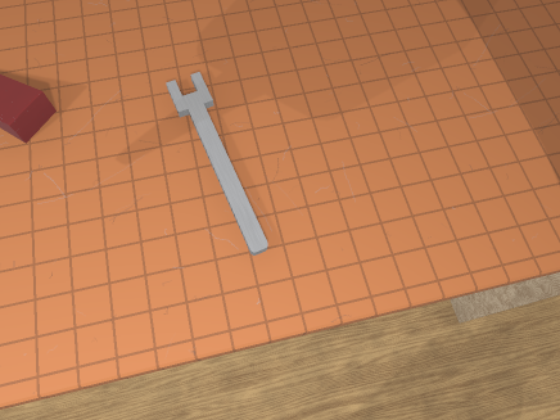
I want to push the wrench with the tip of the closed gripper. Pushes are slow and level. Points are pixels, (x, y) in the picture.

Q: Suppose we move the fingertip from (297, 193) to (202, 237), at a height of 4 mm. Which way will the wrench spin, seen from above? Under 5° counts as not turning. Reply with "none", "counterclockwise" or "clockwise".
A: clockwise
